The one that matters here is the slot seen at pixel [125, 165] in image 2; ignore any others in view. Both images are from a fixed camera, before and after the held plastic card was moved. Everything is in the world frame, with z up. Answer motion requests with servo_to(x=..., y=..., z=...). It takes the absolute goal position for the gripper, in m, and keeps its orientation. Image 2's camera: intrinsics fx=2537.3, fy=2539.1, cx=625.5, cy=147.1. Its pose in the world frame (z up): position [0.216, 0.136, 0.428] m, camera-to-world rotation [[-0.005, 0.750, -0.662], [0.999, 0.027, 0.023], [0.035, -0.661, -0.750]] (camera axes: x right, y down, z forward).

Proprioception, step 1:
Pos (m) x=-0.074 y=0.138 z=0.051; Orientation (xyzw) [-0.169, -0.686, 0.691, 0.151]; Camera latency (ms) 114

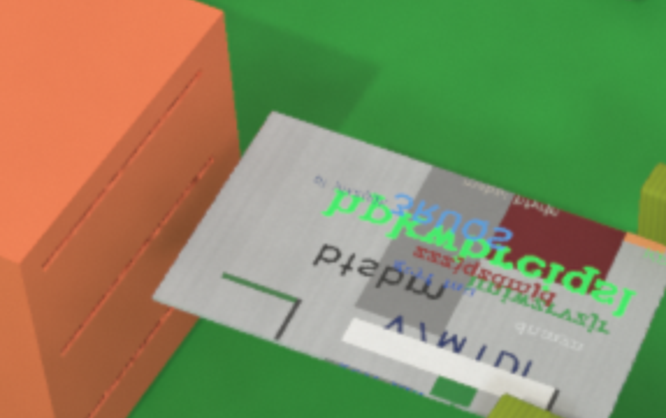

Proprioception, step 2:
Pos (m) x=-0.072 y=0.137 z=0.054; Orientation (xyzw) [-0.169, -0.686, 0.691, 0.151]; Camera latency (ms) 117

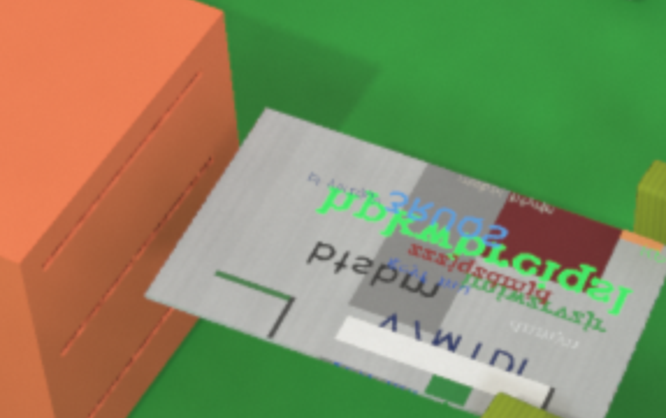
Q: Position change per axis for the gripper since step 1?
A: x=0.002 y=-0.001 z=0.003
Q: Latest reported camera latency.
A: 117 ms
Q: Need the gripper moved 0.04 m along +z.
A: servo_to(x=-0.072, y=0.137, z=0.094)
